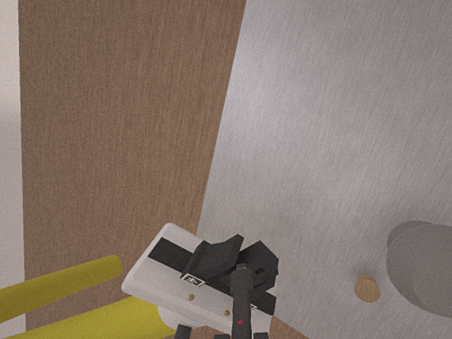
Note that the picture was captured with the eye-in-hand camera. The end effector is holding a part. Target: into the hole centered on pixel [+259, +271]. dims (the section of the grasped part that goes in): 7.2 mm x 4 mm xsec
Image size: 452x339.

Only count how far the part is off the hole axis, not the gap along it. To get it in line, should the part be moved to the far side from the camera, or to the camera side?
To the far side from the camera, 10.4 mm.

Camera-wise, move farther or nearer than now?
Farther

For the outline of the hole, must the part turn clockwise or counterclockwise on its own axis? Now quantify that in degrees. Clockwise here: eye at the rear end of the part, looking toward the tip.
Hard to tell from this view: probably between 16° counterclockwise and 51° counterclockwise. I'd look again from closer, or from another side.

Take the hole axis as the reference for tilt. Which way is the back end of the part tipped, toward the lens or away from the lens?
Toward the lens

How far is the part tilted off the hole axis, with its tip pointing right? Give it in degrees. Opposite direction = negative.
-3

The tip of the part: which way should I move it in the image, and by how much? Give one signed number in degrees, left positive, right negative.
-3°

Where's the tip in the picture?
[241, 265]

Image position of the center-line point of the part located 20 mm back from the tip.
[241, 294]

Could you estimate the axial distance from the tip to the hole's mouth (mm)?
3.5
